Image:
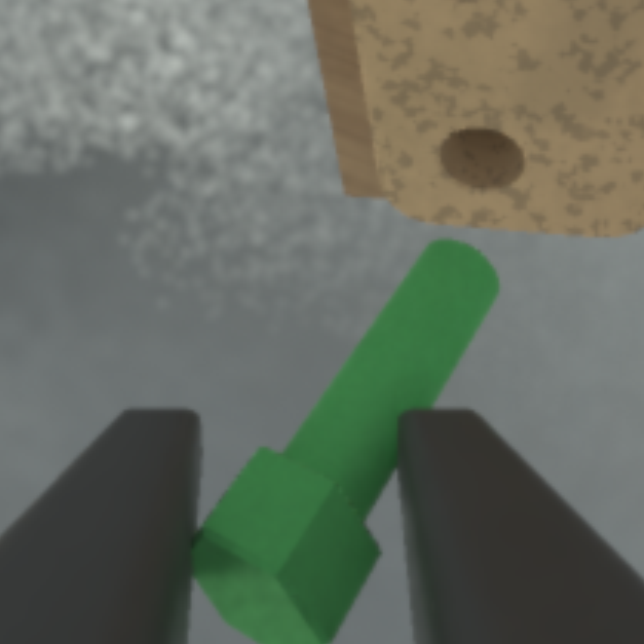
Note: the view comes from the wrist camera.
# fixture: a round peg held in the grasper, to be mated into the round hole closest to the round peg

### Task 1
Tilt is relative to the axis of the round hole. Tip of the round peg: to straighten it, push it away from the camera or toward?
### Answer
Toward

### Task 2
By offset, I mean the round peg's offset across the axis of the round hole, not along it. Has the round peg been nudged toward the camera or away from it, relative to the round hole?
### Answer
Away from it
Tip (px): x=465, y=264
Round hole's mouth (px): x=481, y=161
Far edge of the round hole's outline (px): x=477, y=190
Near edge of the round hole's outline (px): x=486, y=130
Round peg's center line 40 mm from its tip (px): x=258, y=587
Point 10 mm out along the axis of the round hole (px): x=471, y=226
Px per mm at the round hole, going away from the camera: 6.2
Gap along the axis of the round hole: 12.8 mm
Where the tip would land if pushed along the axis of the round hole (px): x=478, y=179
